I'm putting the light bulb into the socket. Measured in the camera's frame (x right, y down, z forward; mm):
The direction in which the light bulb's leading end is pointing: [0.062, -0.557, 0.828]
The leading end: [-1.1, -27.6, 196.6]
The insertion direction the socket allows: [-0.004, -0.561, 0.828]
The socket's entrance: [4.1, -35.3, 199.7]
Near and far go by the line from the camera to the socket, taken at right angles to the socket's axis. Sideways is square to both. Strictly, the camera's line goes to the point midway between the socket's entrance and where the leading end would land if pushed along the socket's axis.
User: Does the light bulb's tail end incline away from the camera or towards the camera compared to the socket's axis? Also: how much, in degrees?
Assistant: 0 degrees
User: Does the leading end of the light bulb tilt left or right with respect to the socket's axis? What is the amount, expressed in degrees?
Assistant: Right, 4 degrees
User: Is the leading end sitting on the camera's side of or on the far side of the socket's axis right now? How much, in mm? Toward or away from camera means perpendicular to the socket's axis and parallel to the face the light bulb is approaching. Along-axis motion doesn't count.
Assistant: Far side, 4.6 mm
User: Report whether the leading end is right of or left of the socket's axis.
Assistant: Left
